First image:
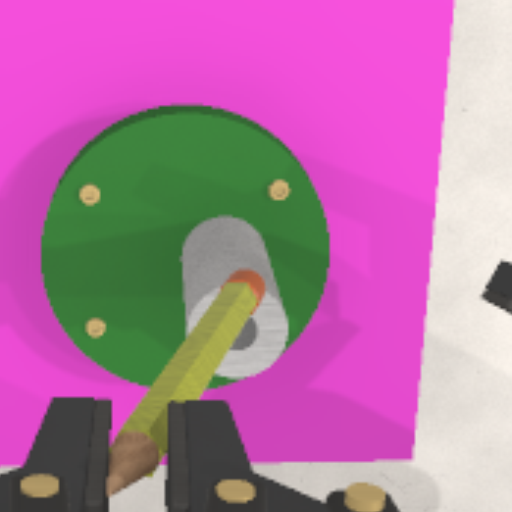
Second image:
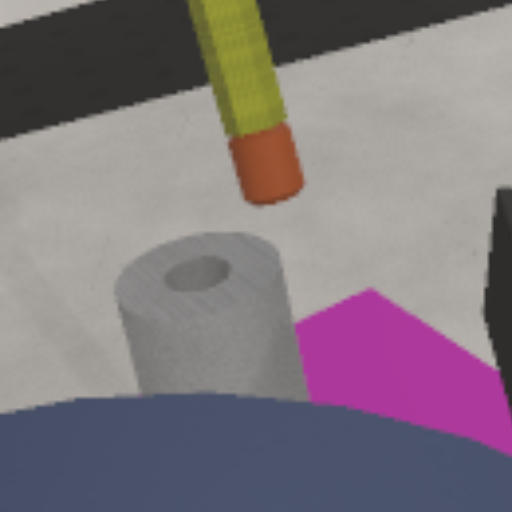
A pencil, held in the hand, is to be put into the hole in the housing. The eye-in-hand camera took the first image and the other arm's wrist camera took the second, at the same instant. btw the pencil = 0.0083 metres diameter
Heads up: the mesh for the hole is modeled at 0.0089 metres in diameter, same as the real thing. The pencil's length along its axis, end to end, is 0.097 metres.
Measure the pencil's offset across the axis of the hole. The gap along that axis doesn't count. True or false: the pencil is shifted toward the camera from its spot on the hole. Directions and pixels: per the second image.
False
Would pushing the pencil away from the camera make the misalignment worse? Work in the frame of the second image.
Yes
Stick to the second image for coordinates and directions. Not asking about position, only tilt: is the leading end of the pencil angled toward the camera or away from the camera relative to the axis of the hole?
toward
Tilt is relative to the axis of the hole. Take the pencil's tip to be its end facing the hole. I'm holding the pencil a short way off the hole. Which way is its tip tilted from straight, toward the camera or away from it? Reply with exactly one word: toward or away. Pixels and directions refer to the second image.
toward
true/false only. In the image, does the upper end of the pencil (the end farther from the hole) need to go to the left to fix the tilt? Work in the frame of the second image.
false
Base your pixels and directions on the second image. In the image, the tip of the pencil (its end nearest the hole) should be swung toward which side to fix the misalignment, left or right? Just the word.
left
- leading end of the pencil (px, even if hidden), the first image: x=246, y=286
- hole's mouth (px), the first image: x=237, y=331
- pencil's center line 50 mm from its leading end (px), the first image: x=191, y=370
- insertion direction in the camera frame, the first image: [0.02, -0.43, 0.90]
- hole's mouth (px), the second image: x=197, y=274
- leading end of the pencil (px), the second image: x=276, y=198
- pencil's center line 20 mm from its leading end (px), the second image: x=235, y=49
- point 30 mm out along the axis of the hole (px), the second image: x=148, y=62
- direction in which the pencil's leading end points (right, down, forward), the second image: [0.27, 0.94, 0.19]
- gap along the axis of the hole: 6.4 mm
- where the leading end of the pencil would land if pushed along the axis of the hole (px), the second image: x=284, y=240
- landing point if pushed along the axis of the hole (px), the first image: x=244, y=276
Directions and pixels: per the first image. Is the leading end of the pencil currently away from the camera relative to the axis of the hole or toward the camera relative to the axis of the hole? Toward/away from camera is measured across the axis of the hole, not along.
toward
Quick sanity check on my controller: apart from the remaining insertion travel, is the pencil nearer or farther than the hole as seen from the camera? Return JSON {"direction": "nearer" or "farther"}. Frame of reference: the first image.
{"direction": "nearer"}
